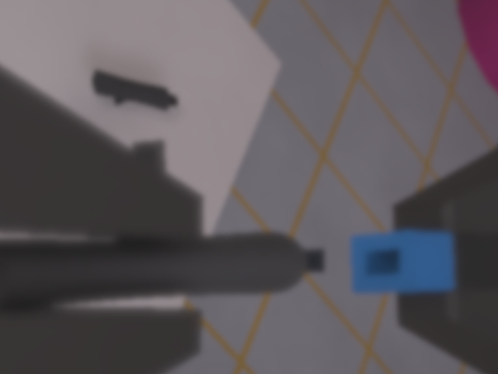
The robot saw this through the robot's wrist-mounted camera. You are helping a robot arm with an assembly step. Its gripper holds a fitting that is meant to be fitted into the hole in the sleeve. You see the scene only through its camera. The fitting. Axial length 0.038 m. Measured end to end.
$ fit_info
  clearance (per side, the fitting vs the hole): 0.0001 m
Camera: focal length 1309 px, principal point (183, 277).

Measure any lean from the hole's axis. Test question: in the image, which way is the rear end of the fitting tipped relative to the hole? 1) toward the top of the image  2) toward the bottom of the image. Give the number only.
2

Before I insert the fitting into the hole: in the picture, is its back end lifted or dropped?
Dropped

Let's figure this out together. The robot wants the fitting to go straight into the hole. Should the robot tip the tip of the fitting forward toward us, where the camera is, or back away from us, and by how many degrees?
Back away from us, 3 degrees.

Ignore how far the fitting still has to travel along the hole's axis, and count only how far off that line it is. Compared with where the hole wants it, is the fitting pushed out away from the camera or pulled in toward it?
Pushed out

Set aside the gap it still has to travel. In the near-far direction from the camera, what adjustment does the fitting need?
Move it nearer the camera.
